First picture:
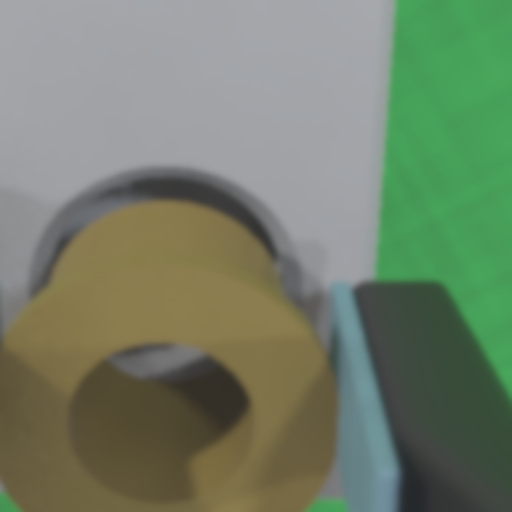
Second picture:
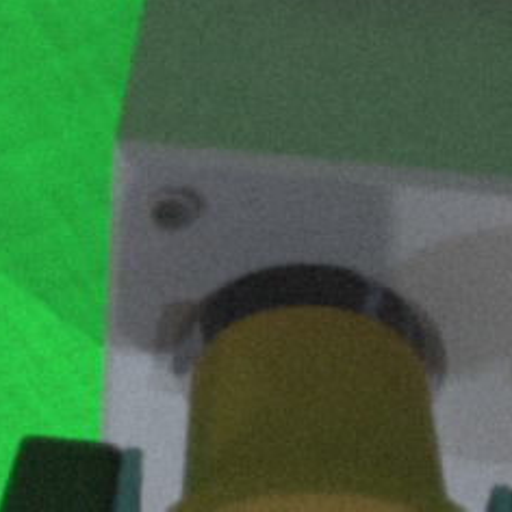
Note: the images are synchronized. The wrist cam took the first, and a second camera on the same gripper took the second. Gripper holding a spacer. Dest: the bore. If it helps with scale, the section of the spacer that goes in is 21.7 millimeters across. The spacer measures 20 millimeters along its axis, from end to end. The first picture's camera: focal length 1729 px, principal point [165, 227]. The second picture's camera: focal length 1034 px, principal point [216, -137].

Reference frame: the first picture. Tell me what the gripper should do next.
It's lined up and straight, so slide it straight in.
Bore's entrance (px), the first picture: [165, 292]
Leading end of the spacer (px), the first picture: [165, 308]
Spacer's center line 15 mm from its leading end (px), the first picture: [162, 395]
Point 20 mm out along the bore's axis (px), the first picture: [161, 406]
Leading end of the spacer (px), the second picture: [308, 393]
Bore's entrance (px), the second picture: [308, 365]
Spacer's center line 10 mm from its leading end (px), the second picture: [313, 499]
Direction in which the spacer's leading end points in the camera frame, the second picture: [0.04, -0.40, 0.91]
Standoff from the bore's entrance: 3.1 mm
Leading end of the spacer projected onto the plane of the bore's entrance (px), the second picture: [307, 365]
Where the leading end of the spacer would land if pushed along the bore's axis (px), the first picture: [166, 292]
